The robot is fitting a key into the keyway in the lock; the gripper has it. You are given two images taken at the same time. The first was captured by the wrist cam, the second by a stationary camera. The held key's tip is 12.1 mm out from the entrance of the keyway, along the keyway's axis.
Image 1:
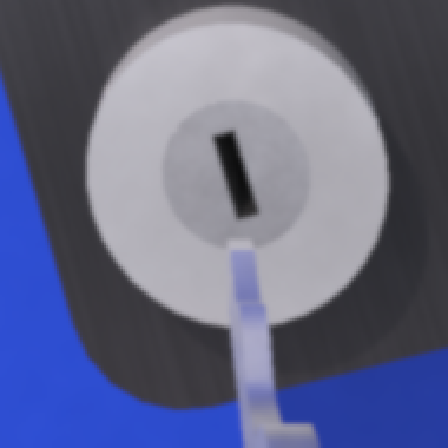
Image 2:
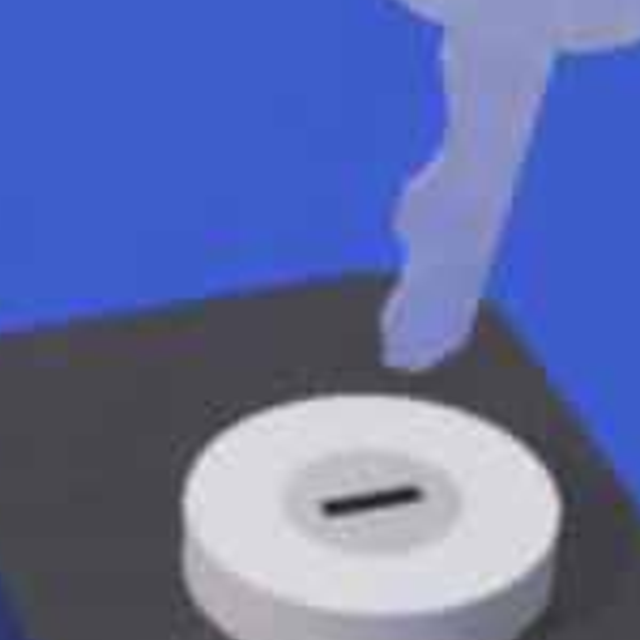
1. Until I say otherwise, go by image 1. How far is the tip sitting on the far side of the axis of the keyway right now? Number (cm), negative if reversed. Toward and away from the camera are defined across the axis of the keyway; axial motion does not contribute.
0.16
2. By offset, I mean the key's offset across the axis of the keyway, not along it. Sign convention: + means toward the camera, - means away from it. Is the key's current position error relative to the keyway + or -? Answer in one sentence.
The error is -.
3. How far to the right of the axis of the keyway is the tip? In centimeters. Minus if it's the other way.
0.04
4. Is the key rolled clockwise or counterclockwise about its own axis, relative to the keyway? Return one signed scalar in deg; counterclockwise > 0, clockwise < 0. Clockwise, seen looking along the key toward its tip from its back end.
-17
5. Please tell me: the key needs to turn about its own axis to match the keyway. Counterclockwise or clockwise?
Counterclockwise
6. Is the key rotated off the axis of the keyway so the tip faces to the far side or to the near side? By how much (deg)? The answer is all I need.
Near side, 12°
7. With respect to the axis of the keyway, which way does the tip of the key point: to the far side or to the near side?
Near side
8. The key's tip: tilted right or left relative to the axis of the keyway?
Left
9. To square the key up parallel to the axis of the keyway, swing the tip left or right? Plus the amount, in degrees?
Right, 6°
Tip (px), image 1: (238, 251)
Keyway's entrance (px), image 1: (235, 174)
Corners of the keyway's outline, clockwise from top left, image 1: (211, 135), (234, 129), (260, 214), (236, 220)
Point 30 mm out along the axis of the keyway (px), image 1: (233, 344)
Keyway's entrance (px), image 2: (372, 501)
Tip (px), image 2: (402, 362)
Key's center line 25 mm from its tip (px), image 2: (497, 49)
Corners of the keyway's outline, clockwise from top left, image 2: (316, 502), (416, 484), (427, 500), (327, 519)
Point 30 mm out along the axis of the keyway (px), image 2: (394, 149)
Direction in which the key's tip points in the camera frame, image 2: [-0.23, 0.77, 0.60]
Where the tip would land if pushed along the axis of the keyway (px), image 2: (393, 499)
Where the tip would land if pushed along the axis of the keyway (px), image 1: (239, 192)
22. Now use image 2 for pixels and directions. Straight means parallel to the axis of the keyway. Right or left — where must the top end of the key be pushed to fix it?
It must be pushed to the left.
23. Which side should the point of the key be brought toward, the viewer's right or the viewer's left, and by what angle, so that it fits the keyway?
The viewer's right, 12°
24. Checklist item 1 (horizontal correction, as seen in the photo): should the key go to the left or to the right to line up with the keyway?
Left
